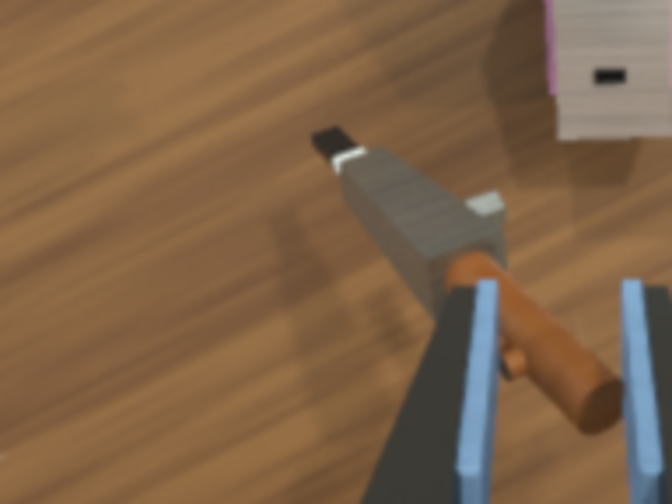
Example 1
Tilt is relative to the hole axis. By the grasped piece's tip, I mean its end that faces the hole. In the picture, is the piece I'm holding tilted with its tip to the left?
Yes
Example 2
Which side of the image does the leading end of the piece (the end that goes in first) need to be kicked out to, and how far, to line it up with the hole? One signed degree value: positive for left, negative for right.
-33°
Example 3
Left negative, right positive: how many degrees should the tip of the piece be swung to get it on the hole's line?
33°
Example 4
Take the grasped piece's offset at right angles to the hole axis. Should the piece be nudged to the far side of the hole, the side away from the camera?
No
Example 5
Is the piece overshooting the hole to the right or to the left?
left
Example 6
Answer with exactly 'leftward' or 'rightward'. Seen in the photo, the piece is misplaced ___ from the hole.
leftward
